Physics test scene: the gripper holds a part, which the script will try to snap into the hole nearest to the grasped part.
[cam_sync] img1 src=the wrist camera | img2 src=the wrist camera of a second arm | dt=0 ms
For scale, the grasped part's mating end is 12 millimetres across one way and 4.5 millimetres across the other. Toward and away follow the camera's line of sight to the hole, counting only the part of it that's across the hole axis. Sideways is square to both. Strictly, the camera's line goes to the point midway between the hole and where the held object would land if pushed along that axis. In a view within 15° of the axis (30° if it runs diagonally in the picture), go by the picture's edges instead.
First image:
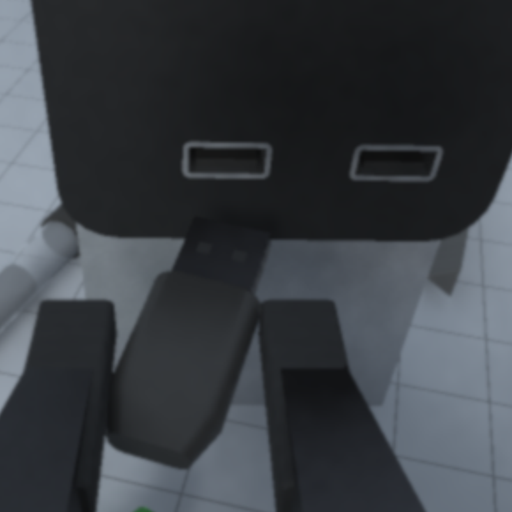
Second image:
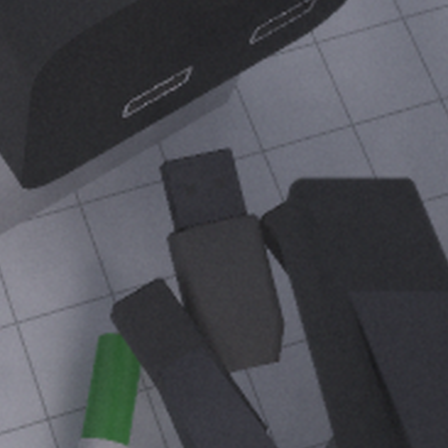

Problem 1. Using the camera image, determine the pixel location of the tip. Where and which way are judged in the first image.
(232, 233)
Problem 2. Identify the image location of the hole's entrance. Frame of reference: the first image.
(226, 160)
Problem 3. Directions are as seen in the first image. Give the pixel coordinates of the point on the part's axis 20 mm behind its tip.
(191, 340)
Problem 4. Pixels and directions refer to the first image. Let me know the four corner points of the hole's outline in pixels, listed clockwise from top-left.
(188, 146), (267, 147), (264, 174), (187, 173)
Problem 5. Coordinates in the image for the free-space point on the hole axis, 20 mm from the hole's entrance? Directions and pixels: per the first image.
(233, 239)
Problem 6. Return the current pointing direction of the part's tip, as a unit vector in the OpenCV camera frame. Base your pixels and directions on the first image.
[0.31, -0.81, 0.49]
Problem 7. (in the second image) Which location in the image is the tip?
(194, 156)
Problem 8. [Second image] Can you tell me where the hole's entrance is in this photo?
(157, 92)
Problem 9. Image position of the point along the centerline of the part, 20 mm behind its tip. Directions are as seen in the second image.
(222, 269)
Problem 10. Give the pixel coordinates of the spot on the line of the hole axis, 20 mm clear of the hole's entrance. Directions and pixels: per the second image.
(224, 185)
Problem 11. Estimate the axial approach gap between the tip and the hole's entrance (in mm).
11.9 mm
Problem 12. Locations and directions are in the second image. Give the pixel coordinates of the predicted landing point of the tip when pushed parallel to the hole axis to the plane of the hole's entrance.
(155, 103)
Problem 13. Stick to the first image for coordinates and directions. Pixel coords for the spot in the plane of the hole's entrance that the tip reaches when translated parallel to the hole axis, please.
(229, 188)
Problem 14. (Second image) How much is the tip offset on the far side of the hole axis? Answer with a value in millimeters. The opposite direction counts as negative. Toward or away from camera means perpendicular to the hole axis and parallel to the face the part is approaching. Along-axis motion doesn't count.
5.0
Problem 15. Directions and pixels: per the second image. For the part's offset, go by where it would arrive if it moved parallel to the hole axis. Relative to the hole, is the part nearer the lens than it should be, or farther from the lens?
Farther
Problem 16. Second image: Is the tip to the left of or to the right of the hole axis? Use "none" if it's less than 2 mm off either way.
none
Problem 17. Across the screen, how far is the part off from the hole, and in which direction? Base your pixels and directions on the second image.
1.3 mm to the left
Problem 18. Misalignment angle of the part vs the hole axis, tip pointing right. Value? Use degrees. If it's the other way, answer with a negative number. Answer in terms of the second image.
21
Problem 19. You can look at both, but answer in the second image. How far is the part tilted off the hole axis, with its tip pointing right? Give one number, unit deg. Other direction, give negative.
21
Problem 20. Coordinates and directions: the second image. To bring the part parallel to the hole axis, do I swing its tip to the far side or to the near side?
far side
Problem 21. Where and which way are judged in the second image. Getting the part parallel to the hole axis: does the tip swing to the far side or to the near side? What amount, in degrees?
far side, 4°
